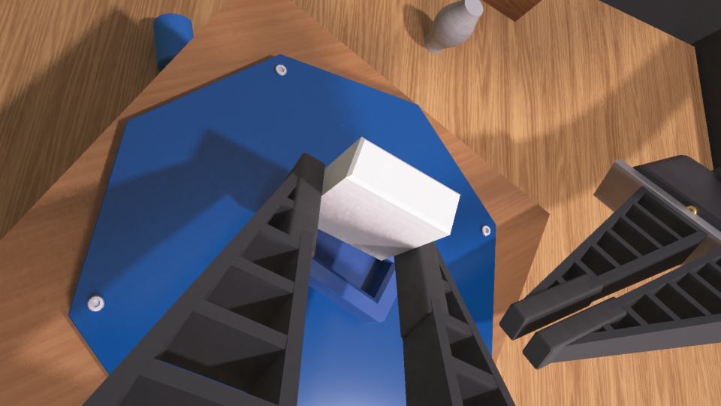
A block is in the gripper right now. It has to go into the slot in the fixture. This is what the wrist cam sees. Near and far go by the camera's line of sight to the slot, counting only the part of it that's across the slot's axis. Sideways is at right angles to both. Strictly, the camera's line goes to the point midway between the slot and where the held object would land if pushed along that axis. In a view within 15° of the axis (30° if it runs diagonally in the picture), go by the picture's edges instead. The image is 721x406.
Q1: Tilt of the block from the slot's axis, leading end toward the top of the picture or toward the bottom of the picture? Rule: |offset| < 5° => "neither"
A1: neither
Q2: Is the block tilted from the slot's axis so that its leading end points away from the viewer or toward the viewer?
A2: toward
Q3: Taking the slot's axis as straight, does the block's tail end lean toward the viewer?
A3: no
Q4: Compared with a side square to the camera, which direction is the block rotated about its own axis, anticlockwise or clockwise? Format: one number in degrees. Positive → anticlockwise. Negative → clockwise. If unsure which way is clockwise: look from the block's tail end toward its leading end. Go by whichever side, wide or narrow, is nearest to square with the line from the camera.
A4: 36
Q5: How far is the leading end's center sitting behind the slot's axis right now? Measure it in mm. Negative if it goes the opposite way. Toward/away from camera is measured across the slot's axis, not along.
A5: -2
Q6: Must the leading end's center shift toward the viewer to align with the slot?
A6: no
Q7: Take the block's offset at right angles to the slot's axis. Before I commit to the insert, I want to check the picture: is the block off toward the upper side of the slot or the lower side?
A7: It's off toward the upper side in the picture.
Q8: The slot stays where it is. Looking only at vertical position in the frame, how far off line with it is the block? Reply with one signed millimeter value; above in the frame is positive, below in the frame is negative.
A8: +10 mm
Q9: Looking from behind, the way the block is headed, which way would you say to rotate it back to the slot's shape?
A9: Clockwise.
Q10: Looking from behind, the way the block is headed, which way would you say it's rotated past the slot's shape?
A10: Counterclockwise.
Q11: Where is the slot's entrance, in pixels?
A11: [346, 252]
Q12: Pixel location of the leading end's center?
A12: [344, 222]
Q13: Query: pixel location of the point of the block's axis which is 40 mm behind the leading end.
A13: [405, 186]
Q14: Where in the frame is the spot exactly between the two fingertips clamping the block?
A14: [360, 203]
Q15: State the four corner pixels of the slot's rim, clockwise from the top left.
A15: [317, 206], [394, 261], [376, 298], [295, 241]
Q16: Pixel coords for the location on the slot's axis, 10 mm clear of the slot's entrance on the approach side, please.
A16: [358, 247]
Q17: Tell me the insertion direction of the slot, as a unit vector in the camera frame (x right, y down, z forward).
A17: [-0.43, 0.25, 0.87]
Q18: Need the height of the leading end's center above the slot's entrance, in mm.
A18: 13 mm
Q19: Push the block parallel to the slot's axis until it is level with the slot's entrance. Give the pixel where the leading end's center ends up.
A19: [330, 230]
